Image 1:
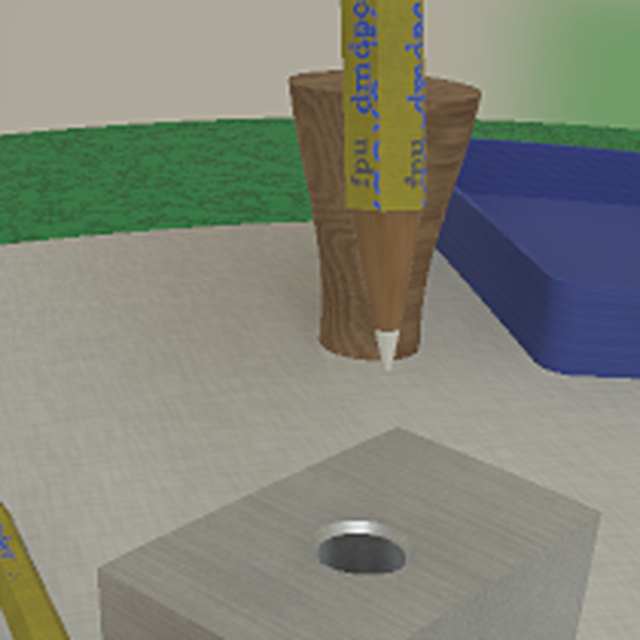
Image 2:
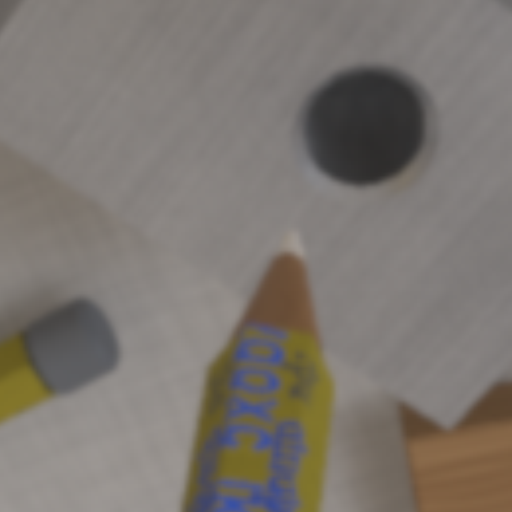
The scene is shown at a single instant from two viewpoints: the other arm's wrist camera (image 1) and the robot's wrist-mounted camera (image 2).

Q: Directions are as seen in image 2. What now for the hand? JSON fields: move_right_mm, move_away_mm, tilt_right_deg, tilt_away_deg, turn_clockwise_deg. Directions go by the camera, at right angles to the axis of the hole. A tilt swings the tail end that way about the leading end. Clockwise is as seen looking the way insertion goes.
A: {"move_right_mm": 7.2, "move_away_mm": 2.3, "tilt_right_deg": 7, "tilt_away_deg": -3, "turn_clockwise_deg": 0}
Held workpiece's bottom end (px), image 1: (387, 369)
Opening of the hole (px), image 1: (362, 547)
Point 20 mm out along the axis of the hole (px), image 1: (373, 399)
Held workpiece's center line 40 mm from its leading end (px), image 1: (383, 37)
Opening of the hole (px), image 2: (365, 135)
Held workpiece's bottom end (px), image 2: (292, 234)
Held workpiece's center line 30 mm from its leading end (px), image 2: (259, 454)
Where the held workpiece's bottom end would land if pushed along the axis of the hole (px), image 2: (283, 123)
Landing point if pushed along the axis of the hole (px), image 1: (375, 519)
